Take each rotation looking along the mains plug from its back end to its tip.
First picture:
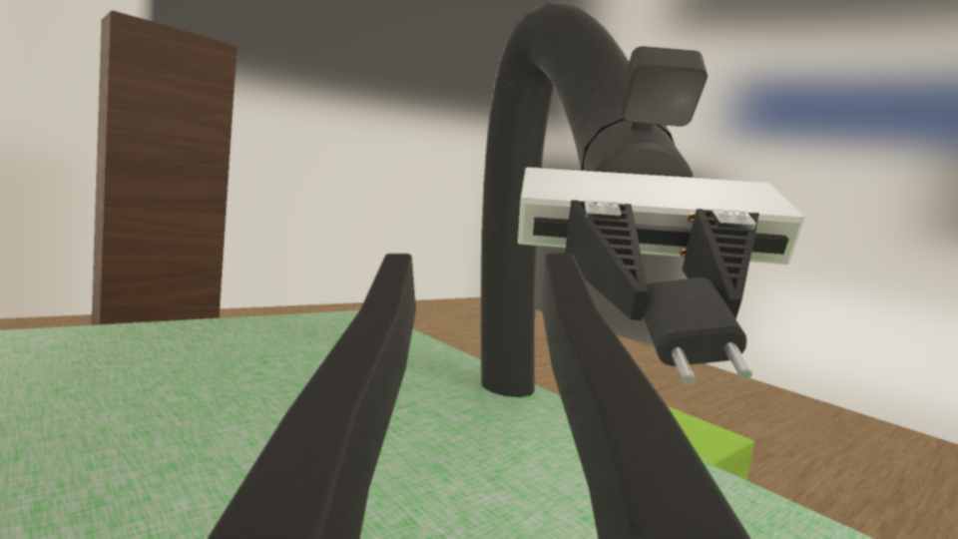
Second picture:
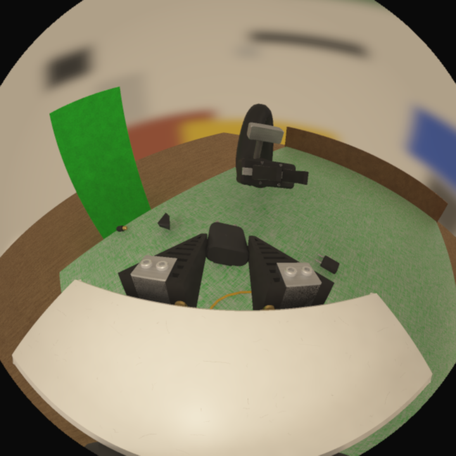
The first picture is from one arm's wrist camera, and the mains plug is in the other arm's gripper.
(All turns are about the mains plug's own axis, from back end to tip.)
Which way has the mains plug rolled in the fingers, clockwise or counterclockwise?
Clockwise
